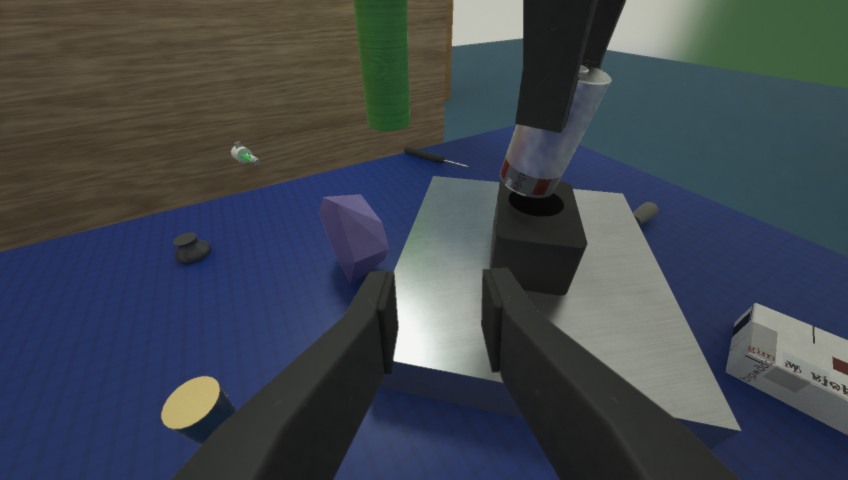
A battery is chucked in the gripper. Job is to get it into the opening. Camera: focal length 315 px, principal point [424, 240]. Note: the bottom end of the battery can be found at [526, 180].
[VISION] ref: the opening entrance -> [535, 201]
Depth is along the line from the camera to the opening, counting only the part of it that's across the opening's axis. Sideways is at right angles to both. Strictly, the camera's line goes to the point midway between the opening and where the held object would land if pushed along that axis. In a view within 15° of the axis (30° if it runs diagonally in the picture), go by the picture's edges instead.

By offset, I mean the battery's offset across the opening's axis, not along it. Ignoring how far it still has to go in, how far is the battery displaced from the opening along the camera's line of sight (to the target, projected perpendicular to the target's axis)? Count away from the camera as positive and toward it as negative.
-4 mm

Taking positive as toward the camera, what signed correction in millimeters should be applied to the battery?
-4 mm

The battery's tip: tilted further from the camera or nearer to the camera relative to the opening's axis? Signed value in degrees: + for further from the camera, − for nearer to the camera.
2.6

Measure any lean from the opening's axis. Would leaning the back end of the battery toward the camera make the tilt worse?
Yes

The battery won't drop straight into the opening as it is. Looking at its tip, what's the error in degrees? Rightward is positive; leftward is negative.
-9.6°

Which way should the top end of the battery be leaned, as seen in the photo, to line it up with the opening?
Left
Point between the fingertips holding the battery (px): [554, 113]
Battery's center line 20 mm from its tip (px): [539, 150]
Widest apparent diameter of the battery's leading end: 57 px
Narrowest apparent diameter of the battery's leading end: 29 px
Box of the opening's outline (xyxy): [508, 187, 564, 216]
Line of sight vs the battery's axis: 59.9°
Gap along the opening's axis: 15 mm
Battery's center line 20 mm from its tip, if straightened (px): [533, 148]
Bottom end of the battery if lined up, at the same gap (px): [541, 179]
